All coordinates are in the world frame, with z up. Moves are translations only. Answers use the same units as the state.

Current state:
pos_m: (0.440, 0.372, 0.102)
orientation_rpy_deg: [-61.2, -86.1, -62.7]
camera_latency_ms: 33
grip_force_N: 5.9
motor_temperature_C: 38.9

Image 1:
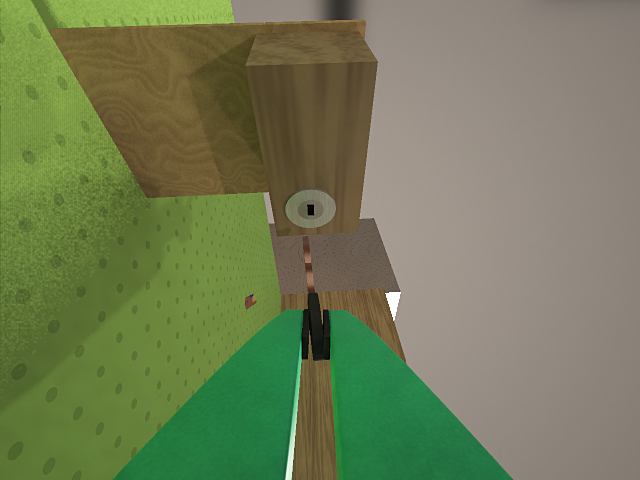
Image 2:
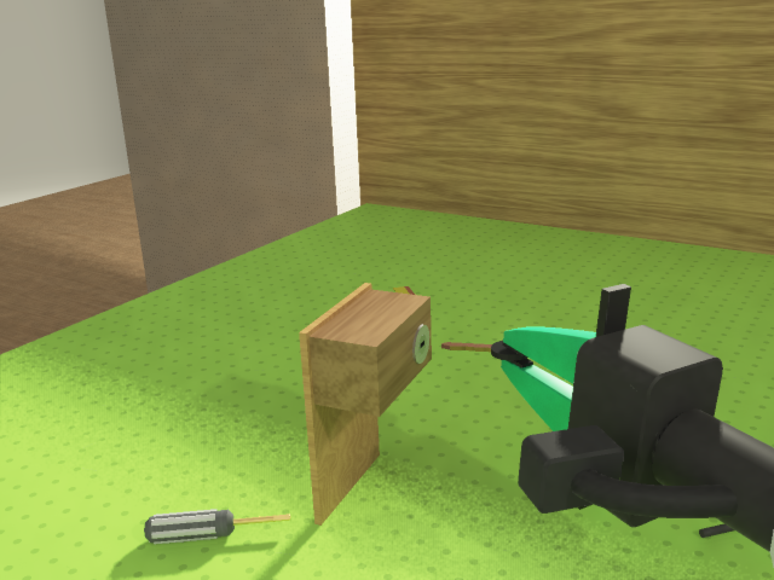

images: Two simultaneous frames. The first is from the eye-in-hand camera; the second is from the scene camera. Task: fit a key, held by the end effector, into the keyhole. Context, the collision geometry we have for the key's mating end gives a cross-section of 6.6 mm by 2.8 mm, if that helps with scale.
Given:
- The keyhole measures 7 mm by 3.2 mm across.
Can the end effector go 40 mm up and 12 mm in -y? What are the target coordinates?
(0.440, 0.360, 0.142)
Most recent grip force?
5.9 N
